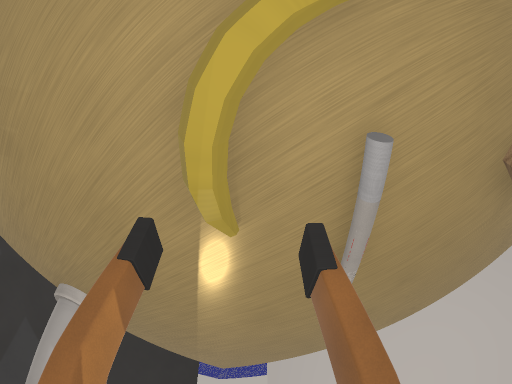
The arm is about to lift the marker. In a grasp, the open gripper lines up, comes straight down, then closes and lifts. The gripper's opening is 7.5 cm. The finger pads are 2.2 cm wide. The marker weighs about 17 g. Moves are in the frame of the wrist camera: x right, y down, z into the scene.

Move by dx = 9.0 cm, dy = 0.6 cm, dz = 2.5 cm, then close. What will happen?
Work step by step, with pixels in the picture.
Open fingertips: [316, 237] and [409, 233]
Their height above the table: 2.1 cm
Way in: clear.
Between the pads: nothing. They close 0.4 cm short of it.
Answer: The fingers miss it, and close on air.
